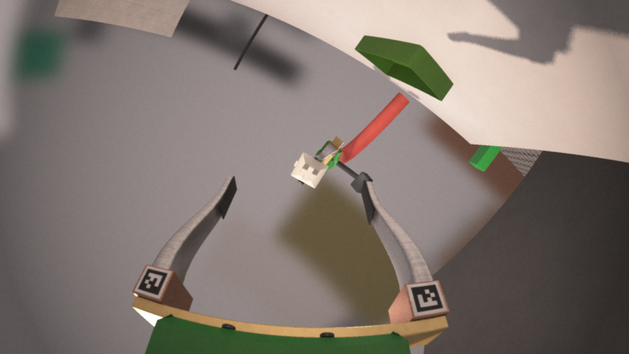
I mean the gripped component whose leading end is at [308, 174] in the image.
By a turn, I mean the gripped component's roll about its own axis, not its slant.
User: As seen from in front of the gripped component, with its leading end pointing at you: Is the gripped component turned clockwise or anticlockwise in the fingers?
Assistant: Anticlockwise
